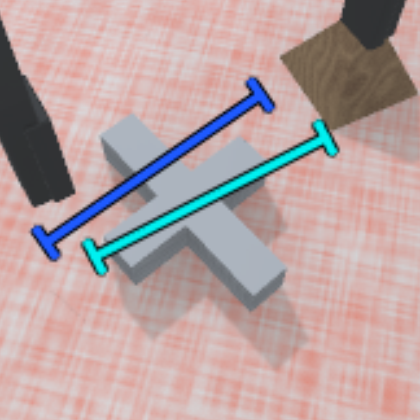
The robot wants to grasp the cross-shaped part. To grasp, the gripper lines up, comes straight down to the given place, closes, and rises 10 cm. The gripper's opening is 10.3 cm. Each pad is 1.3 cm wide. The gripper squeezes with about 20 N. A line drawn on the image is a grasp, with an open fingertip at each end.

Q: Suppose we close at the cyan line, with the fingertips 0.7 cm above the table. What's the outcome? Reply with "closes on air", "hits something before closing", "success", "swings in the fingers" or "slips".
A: success
